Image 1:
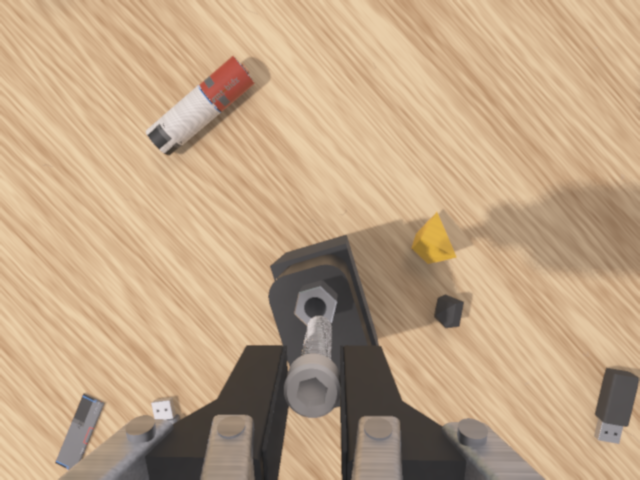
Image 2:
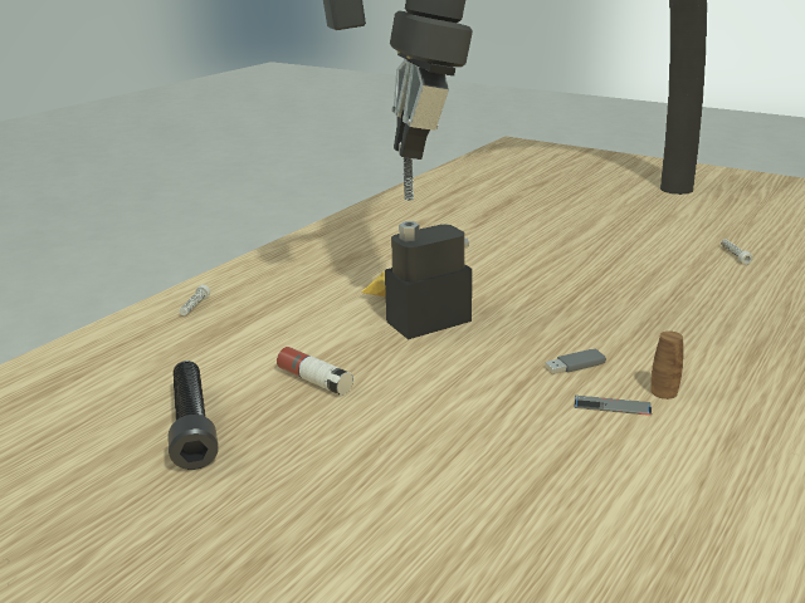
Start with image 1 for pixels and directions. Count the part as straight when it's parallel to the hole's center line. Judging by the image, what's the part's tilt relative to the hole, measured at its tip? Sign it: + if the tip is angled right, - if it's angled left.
-2°

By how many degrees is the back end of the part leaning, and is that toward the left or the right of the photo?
2°, toward the right.

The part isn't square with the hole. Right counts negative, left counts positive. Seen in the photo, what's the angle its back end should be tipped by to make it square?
2°

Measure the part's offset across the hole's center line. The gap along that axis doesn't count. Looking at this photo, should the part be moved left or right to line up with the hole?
It should be moved left.

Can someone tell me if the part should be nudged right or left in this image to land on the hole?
It should be nudged left.
